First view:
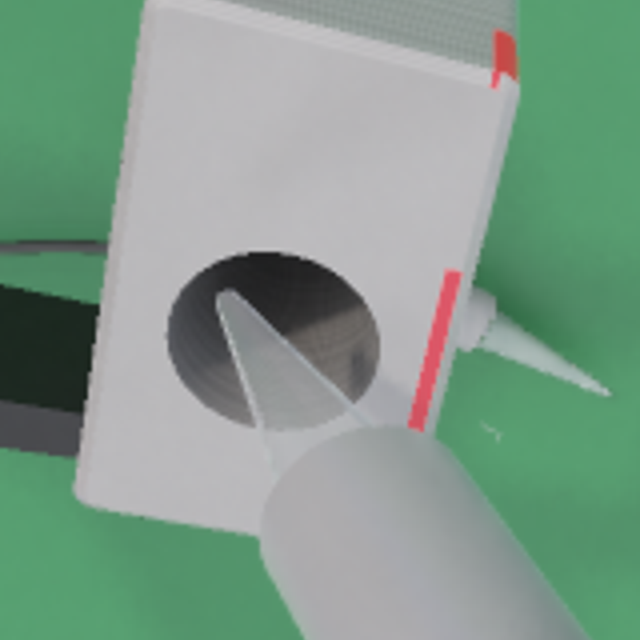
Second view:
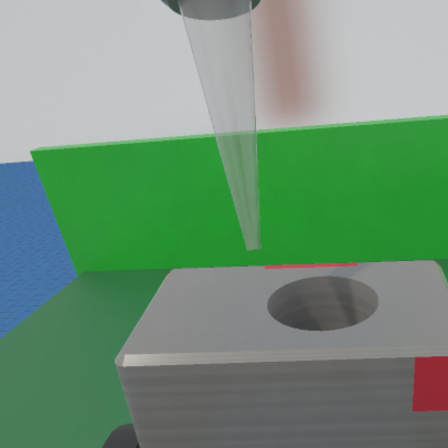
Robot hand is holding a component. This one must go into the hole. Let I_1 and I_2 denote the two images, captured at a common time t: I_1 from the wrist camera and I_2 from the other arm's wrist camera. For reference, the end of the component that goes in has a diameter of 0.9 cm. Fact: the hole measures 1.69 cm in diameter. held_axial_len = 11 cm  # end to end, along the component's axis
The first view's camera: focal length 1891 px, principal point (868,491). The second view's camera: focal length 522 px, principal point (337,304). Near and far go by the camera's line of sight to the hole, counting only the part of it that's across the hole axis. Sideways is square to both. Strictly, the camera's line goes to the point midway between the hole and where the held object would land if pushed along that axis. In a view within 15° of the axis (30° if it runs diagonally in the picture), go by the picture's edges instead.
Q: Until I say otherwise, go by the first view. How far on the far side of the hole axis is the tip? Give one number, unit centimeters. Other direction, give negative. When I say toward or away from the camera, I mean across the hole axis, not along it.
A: -0.87
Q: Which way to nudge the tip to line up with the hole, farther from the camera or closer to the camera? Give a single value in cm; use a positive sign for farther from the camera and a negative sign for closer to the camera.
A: 0.87
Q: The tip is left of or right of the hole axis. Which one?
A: Left
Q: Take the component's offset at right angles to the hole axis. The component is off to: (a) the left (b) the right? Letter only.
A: a
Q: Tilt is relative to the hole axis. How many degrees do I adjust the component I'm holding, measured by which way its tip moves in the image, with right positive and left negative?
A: 21°
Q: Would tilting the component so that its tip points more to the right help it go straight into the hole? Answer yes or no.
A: yes
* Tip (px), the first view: (227,301)
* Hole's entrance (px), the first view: (274,344)
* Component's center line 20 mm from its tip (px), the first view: (308,427)
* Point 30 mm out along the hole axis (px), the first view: (232,555)
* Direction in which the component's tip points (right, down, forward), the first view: [-0.51, -0.50, 0.70]
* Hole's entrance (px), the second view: (323,301)
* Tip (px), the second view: (254,249)
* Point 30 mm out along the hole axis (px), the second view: (312,86)
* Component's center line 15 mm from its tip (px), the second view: (236,134)
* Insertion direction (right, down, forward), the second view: [0.03, 0.87, 0.49]
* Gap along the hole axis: 1.04 cm
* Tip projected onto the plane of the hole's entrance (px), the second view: (261,316)
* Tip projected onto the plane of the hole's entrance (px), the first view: (243,239)
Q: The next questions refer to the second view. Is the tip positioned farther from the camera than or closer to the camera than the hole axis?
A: Closer
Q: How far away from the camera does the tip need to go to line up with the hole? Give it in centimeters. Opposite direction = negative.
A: 0.30
